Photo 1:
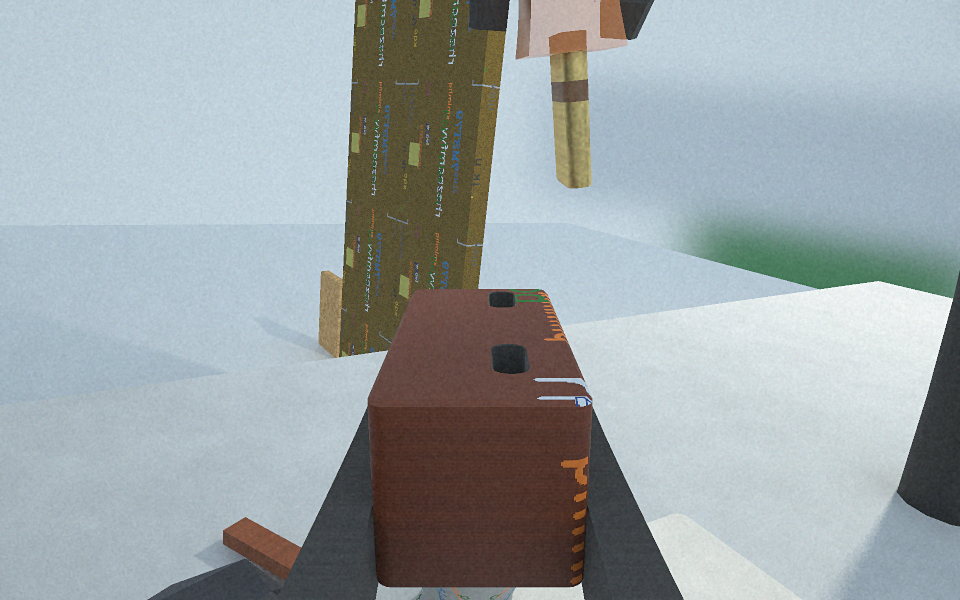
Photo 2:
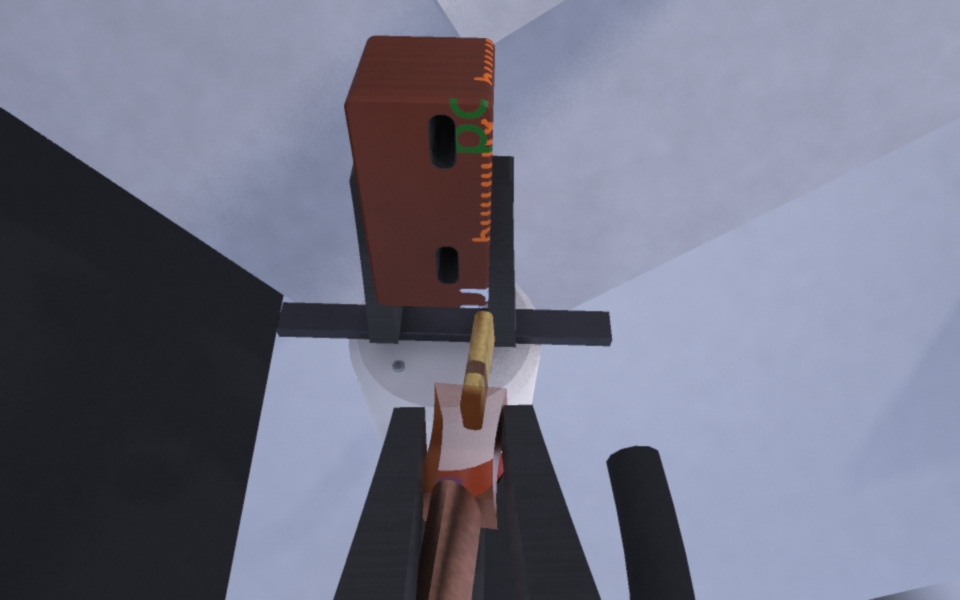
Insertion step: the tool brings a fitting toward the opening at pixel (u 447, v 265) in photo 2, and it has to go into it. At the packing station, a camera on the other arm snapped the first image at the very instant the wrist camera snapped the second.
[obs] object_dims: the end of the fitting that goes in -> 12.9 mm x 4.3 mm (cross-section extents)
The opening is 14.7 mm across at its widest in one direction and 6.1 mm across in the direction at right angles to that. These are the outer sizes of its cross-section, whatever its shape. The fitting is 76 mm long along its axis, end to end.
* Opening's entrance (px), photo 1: [509, 357]
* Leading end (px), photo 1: [573, 182]
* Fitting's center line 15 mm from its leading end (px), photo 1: [569, 94]
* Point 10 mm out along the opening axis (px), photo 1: [510, 303]
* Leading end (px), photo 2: [485, 326]
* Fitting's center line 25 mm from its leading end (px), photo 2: [471, 418]
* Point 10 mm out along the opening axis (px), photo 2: [445, 290]
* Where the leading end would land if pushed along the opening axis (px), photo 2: [487, 243]
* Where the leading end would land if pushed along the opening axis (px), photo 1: [567, 341]

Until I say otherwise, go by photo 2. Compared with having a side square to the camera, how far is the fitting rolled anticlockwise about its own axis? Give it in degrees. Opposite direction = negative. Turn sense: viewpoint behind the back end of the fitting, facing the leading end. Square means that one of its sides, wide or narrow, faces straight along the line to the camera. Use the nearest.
+8.4

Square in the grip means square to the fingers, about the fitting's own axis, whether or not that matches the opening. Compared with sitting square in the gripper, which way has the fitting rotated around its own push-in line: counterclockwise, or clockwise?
It has rotated counterclockwise, by 4.5 degrees.

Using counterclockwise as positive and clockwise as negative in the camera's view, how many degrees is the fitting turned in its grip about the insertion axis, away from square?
+4.5°

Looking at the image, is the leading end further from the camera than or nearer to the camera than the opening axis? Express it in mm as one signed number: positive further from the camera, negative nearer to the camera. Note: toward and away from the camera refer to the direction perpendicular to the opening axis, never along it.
-9.5

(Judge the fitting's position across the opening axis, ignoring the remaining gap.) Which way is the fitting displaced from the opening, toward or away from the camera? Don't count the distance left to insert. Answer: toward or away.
toward

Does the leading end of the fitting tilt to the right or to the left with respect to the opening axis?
Right

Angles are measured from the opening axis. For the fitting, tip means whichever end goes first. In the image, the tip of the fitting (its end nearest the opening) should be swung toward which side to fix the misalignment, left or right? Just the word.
left

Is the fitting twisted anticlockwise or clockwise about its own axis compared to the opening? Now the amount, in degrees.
3.8 degrees anticlockwise

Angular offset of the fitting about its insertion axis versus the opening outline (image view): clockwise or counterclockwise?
counterclockwise

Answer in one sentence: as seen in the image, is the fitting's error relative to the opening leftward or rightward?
Its error is rightward.

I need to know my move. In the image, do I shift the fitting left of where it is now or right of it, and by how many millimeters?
Left of it, 11.0 mm

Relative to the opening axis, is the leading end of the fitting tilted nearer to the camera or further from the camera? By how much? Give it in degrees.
5.4 degrees nearer

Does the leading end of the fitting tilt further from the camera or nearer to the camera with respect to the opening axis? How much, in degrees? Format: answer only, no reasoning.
5.4 degrees nearer
